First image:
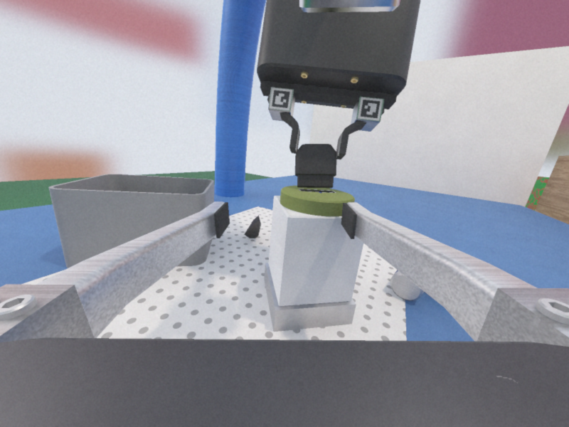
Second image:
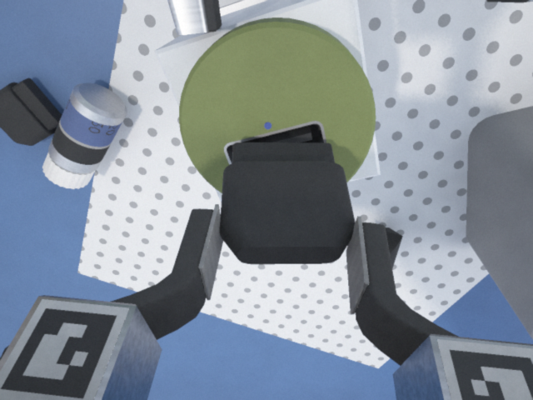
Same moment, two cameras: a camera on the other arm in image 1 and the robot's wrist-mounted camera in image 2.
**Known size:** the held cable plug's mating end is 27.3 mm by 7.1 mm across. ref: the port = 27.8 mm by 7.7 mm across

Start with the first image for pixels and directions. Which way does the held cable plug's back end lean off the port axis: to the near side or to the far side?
far side
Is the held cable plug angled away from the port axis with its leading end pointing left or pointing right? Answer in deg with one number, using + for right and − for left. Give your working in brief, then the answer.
Leading end at x=314, y=187
30 mm back along its center line: x=315, y=149
If it were straight, that would be at x=320, y=146
The difference has a component of 4.2 px left
At about 1.33 px/mm, that's 4.2 / 1.33 = 3.2 mm
Its back end leans asin(3.2 / 30) = 6° that way, so its leading end points right
So: 6
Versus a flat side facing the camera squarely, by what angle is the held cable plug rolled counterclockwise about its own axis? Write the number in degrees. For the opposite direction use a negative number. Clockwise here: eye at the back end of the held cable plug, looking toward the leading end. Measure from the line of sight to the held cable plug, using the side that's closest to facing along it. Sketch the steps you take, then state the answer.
Across its leading end, its midline runs from x=297, y=186 to x=332, y=187
Square to the camera, that would run from x=297, y=186 to x=333, y=187
So it's rolled about 2° counterclockwise
So: 2
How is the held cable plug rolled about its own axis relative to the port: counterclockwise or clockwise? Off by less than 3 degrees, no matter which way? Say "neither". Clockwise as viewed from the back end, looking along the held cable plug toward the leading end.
clockwise
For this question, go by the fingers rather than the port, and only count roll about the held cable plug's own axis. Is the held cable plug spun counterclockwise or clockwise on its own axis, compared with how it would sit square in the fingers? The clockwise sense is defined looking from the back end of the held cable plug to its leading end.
clockwise
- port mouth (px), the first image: x=317, y=190
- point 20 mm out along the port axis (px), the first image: x=320, y=164
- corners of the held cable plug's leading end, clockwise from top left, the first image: x=297, y=185, x=333, y=186, x=332, y=188, x=297, y=187
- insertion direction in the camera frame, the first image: [-0.09, 0.96, 0.27]
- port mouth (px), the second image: x=274, y=146
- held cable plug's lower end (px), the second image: x=281, y=151
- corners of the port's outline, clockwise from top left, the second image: x=224, y=146, x=319, y=122, x=325, y=146, x=233, y=168
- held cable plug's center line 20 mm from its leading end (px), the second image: x=286, y=209
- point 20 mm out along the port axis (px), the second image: x=271, y=182
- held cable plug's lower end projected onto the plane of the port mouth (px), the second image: x=282, y=147
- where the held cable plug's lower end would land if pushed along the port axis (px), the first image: x=314, y=190
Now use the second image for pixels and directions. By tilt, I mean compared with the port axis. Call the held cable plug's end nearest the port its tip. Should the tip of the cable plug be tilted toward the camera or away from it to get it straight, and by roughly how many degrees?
Away from the camera, 20°
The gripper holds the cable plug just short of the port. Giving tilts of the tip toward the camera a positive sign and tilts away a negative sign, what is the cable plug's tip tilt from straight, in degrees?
+20°
